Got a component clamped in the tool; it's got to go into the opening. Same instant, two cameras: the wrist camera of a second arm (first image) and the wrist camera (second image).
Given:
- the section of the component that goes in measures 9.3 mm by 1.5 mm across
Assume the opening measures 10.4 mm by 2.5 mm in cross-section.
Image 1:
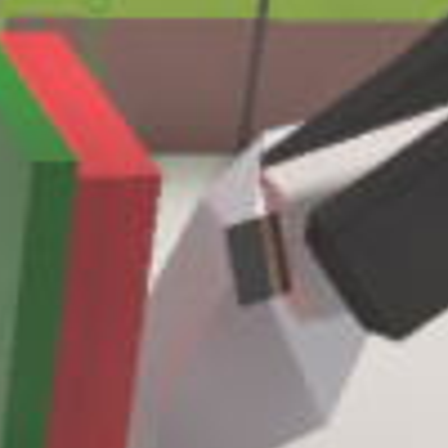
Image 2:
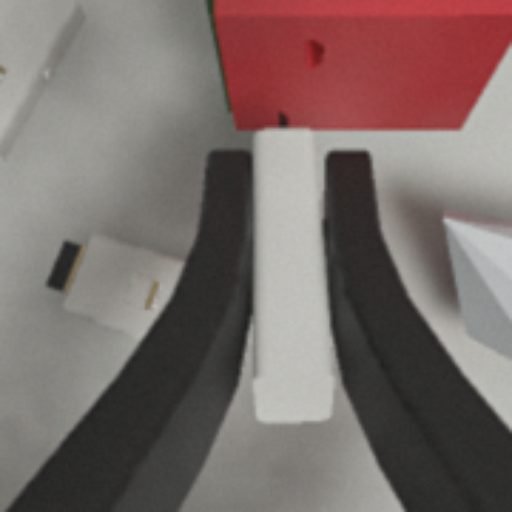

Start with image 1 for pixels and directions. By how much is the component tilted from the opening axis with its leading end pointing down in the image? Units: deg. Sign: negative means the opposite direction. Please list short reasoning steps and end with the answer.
Leading end at (229, 265)
10 mm back along its center line: (324, 235)
If it were straight, that would be at (325, 264)
The difference has a component of 28.9 px up in the image
At about 10.03 px/mm, that's 28.9 / 10.03 = 2.9 mm
Its back end leans asin(2.9 / 10) = 17° that way, so its leading end points down in the image
=> 17

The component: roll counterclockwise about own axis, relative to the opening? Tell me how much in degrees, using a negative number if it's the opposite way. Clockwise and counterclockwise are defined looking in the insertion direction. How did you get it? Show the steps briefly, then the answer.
Across its leading end, its midline runs from (222, 225) to (236, 304)
Matched to the opening, that would run from (222, 225) to (236, 304)
So it's rolled about 0°
=> 0

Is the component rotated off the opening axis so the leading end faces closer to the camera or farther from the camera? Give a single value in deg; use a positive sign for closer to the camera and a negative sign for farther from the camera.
-6

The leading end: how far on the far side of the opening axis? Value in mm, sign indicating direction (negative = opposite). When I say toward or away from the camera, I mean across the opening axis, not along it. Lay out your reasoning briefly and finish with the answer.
Image 1: leading end at (229, 265), opening at (111, 244)
Image 2: leading end at (283, 129), opening at (314, 54)
Let g be the gap along the axis, d the offset away from image 1's camera, and s the offset downward in image 1
s ≈ 2.3 mm
In image 1 it looks 11.8 mm out along the axis: 0.96 g - 0.28 d = 11.8
In image 2 it looks -4.5 mm across the axis (right is positive): 0.91 d - 0.42 s = -4.5
Solving: g = 11.2 mm, d = -3.9 mm
=> -3.9
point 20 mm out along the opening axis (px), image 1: (301, 242)
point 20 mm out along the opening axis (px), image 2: (316, 188)
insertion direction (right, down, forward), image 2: [-0.01, -0.97, 0.26]
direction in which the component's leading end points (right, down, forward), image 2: [-0.03, -0.84, 0.54]
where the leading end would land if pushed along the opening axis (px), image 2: (283, 56)
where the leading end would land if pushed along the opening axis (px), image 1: (122, 267)

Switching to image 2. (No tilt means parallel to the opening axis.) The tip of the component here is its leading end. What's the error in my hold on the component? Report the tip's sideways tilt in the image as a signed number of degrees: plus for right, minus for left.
-2°
